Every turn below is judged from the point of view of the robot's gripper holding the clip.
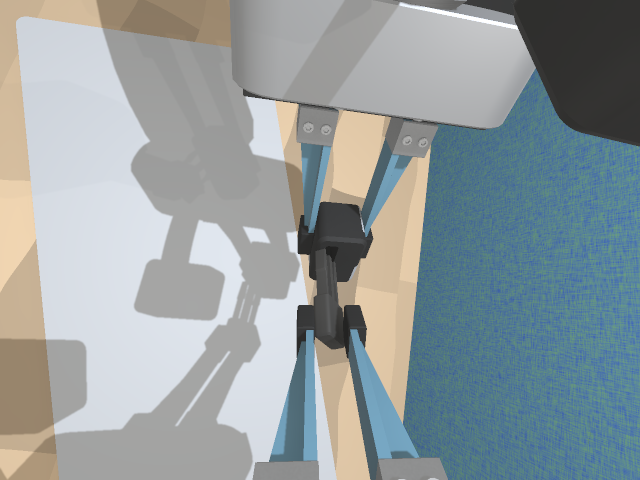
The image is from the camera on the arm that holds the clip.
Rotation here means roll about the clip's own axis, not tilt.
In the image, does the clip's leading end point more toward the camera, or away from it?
away

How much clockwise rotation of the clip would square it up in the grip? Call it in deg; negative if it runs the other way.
25
